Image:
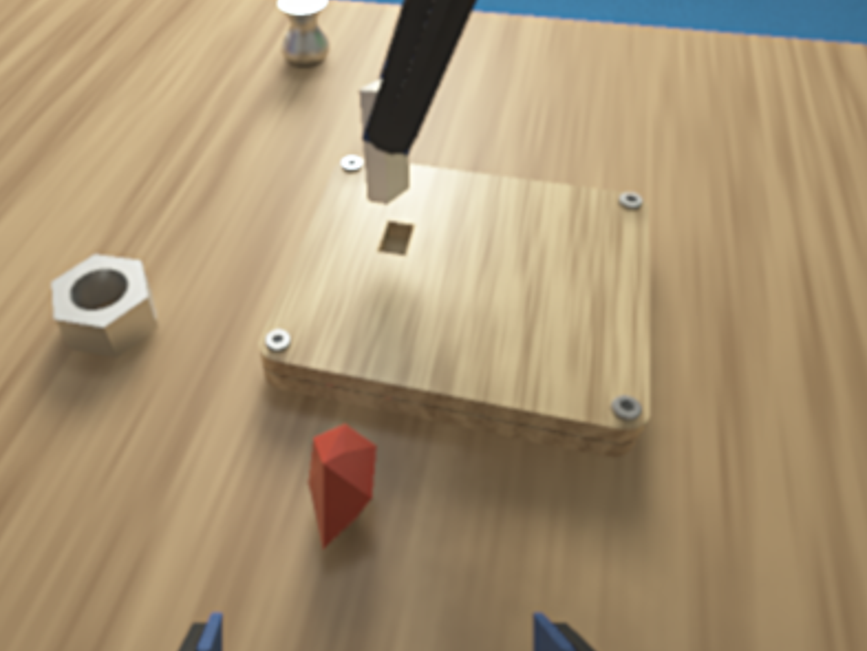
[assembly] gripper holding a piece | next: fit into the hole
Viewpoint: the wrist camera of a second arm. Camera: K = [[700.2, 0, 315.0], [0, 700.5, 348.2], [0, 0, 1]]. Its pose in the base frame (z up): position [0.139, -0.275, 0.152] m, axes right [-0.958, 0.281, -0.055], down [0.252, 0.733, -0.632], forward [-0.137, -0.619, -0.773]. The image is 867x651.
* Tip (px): (389, 195)
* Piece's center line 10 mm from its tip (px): (387, 160)
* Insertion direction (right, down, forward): [0.05, 0.63, 0.77]
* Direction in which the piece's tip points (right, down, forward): [0.11, 0.83, 0.55]
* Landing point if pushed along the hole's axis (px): (387, 238)
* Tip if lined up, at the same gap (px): (398, 195)
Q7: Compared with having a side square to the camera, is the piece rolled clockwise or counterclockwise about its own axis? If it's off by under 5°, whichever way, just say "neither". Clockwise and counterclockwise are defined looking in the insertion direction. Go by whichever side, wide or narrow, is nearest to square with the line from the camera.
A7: Clockwise
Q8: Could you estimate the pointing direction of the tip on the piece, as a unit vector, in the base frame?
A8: [0.03, 0.29, -0.96]
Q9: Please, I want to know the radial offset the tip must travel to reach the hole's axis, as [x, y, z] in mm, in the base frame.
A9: [-2.5, 0.8, 0.0]
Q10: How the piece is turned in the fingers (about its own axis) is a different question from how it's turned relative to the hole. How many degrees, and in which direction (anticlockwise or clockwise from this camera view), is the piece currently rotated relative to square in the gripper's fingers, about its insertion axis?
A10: 29°, clockwise
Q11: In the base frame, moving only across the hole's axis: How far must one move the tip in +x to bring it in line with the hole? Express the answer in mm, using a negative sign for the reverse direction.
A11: -2.5
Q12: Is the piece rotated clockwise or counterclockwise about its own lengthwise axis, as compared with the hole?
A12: Clockwise
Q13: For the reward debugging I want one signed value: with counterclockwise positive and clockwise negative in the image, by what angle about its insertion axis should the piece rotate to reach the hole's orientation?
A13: 18°
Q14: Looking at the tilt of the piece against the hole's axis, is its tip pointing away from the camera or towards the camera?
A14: Towards
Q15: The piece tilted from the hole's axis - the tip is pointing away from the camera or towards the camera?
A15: Towards
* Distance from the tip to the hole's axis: 2.6 mm
